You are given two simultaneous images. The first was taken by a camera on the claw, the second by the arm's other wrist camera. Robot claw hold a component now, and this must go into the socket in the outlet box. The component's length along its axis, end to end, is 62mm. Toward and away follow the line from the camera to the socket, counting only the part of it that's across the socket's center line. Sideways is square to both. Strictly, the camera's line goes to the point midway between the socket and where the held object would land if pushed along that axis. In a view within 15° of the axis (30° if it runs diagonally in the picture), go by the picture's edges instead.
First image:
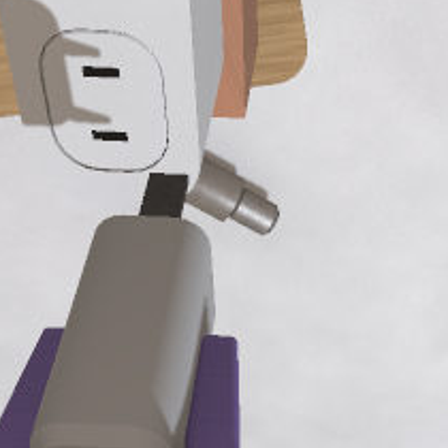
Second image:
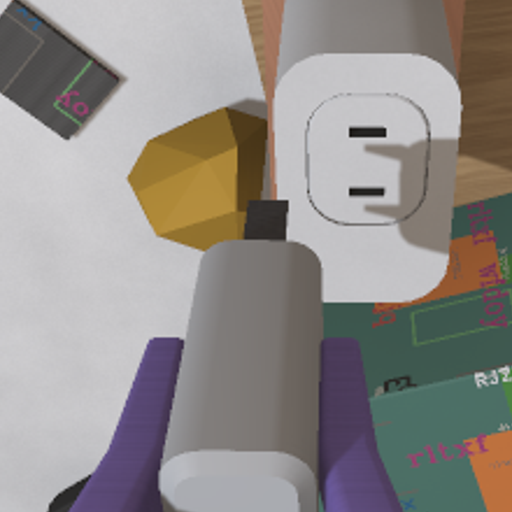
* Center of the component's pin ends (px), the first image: (173, 208)
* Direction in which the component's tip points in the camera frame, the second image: [0.00, -0.63, 0.78]
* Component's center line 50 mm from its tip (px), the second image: (247, 459)
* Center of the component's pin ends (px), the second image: (270, 236)
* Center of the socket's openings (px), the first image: (105, 105)

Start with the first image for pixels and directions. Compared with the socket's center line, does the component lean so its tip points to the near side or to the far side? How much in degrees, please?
Near side, 1°
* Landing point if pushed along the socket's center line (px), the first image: (193, 123)
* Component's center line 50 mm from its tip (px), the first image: (122, 427)

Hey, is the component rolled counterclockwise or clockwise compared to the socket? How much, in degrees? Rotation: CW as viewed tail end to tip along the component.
0°
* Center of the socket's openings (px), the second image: (367, 162)
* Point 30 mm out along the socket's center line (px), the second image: (370, 257)

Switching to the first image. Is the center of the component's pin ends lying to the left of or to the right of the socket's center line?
Right

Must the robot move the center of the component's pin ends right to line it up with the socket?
No
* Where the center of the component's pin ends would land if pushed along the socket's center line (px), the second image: (278, 149)
